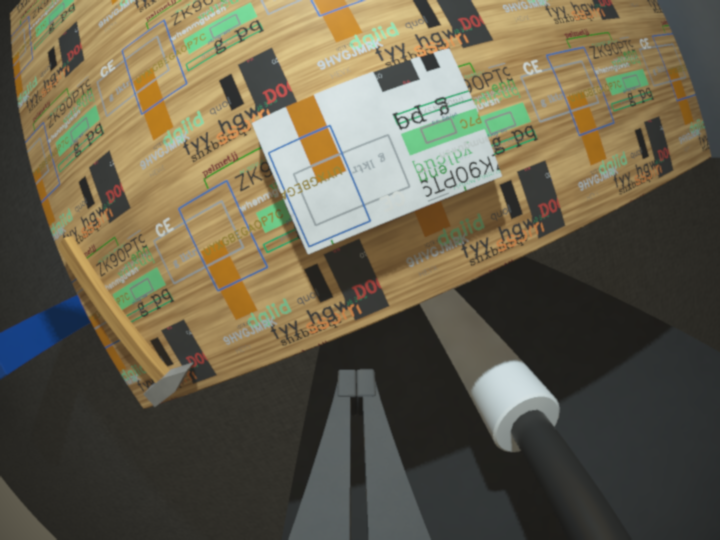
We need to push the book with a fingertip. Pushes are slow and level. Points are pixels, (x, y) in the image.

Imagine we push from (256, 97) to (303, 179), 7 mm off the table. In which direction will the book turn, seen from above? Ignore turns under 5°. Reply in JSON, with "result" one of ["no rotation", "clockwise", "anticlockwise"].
{"result": "anticlockwise"}
